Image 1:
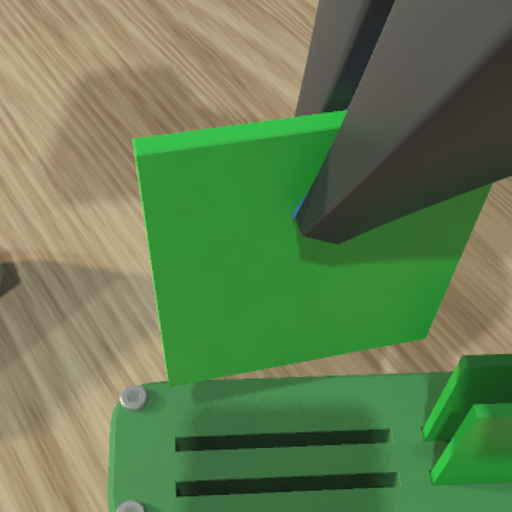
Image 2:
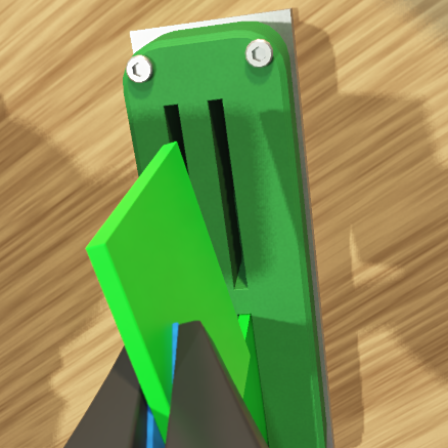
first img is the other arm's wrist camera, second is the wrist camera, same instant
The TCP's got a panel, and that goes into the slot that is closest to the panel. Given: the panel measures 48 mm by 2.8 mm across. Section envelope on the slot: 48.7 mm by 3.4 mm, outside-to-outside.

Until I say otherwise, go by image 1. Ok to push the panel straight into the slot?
No. Roll the panel 10° clockwise, as seen from its back end. Then guide it straight in.
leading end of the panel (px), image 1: (298, 356)
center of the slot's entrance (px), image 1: (284, 439)
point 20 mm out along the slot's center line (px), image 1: (291, 396)
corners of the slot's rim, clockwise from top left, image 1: (175, 437), (390, 428), (392, 442), (175, 451)
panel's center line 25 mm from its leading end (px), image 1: (313, 269)
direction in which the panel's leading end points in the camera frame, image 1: [-0.05, 0.49, 0.87]
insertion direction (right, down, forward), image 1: [-0.05, 0.49, 0.87]
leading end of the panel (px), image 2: (208, 255)
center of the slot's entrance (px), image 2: (228, 199)
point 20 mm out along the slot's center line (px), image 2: (218, 227)
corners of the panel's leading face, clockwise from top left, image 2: (163, 145), (176, 141), (250, 355), (237, 357)
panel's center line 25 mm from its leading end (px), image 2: (189, 311)
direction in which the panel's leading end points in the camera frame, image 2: [0.15, -0.37, 0.92]
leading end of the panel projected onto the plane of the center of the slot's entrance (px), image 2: (228, 199)
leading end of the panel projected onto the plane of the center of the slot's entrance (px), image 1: (285, 439)
